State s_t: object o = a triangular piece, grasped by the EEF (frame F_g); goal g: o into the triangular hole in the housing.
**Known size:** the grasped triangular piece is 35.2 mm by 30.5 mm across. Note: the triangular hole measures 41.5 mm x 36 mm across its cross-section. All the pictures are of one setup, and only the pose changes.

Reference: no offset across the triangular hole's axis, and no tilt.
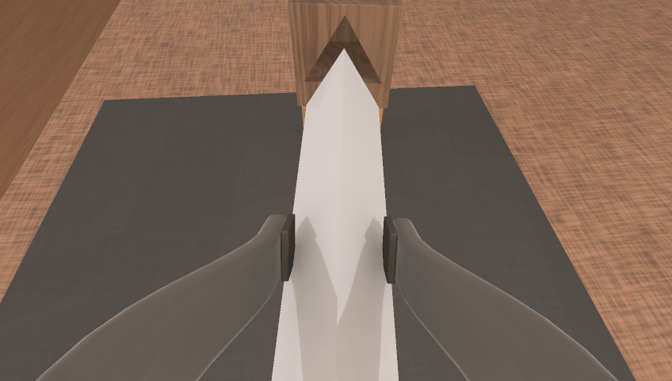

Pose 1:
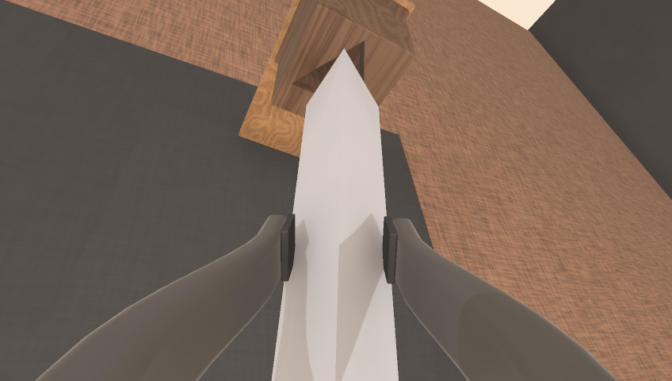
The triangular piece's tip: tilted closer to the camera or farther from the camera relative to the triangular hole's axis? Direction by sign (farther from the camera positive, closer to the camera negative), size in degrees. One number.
-2
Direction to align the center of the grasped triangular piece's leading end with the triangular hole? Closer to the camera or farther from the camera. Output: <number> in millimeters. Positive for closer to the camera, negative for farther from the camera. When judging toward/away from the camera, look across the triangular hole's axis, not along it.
-3.2
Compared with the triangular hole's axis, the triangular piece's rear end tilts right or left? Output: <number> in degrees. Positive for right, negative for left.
-2
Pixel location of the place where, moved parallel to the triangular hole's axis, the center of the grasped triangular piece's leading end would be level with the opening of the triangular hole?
(342, 75)

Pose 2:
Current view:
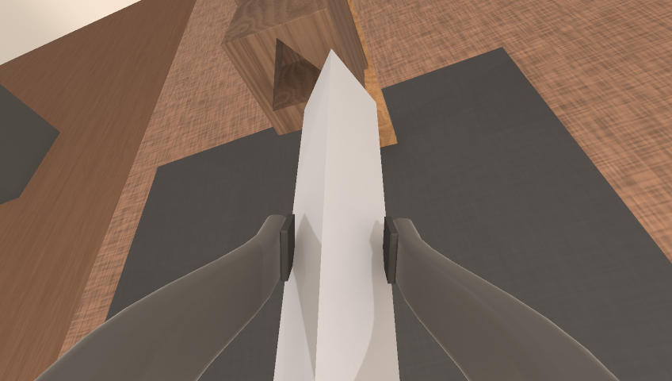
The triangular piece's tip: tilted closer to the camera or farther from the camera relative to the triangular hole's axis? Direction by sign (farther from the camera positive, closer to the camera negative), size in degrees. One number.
0
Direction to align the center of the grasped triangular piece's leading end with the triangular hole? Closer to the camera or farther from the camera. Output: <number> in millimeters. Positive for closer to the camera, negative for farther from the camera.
-4.3
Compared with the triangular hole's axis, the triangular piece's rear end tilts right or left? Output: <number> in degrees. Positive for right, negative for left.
0
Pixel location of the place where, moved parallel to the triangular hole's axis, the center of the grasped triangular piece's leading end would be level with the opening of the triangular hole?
(337, 79)

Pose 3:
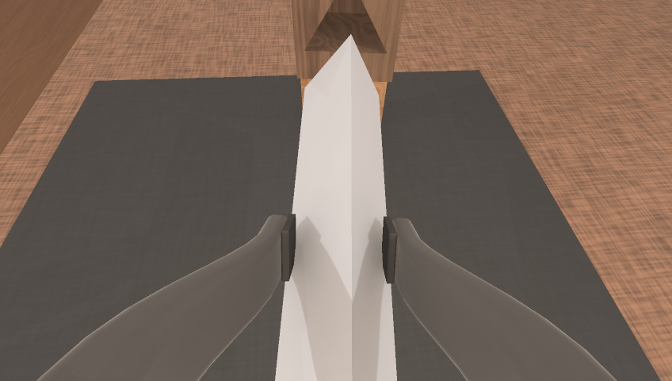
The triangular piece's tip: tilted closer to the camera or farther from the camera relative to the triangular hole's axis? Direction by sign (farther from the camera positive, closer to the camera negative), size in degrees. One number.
-6
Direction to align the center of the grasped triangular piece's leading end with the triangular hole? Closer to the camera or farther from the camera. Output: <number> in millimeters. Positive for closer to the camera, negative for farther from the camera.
+8.3
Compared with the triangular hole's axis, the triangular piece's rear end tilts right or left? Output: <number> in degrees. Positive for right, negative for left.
0
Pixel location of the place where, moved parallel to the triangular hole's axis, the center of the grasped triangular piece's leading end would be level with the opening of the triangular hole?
(345, 45)

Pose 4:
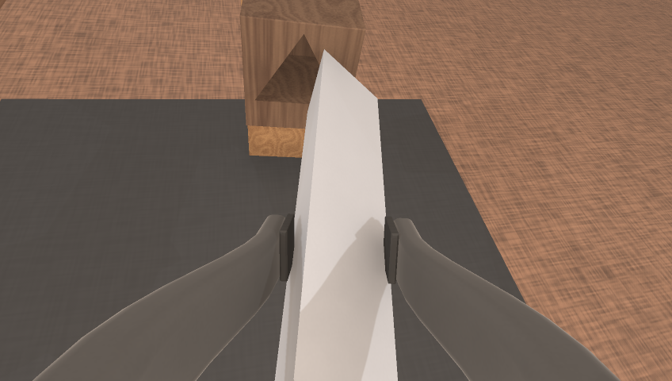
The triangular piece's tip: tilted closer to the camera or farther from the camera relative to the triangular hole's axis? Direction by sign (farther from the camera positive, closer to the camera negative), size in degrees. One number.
+1
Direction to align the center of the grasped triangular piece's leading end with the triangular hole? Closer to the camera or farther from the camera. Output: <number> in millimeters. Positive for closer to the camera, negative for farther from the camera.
+2.6
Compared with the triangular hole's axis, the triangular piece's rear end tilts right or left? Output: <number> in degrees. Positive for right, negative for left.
-6
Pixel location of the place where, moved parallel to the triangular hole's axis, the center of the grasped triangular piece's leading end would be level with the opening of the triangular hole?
(336, 85)

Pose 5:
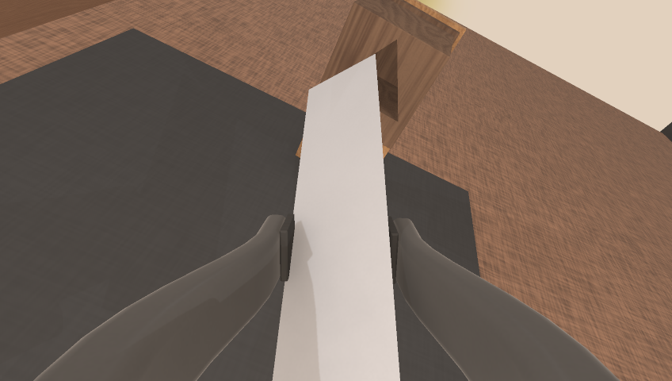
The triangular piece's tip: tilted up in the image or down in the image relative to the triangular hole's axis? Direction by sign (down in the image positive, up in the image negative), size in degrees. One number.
-15
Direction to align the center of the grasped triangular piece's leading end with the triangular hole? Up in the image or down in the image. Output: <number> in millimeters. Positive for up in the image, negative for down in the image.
-3.1
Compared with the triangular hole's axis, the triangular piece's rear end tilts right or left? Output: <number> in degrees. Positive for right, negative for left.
+15
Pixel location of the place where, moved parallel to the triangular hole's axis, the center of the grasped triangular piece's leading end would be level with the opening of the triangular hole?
(361, 75)

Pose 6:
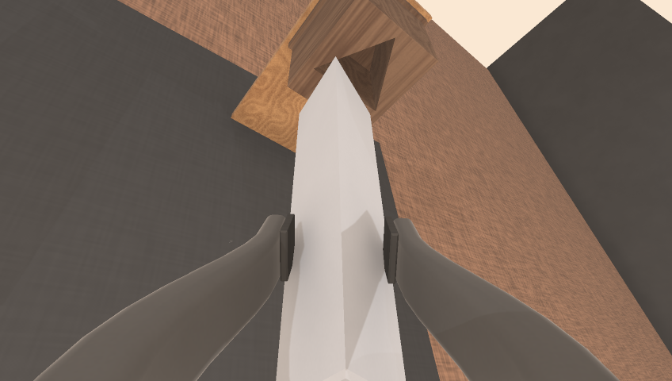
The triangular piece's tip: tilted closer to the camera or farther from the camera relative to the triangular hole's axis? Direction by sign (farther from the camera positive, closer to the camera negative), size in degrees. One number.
0
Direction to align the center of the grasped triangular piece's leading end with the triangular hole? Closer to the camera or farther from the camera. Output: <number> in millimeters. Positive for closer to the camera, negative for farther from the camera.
+1.5
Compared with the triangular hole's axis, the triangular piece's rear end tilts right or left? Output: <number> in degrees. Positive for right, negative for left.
0
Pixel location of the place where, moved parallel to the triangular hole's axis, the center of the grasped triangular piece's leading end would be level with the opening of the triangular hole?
(334, 79)

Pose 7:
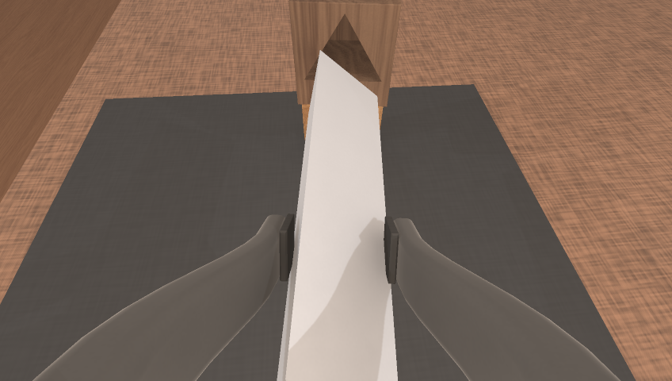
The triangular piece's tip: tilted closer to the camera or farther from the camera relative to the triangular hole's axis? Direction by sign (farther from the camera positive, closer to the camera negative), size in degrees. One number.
0
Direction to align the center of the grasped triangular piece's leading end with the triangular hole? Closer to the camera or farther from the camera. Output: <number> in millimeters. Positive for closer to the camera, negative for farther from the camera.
-0.2
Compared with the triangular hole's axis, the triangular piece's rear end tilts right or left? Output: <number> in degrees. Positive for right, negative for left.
0
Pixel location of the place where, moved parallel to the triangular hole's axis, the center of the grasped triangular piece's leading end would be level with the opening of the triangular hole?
(336, 60)
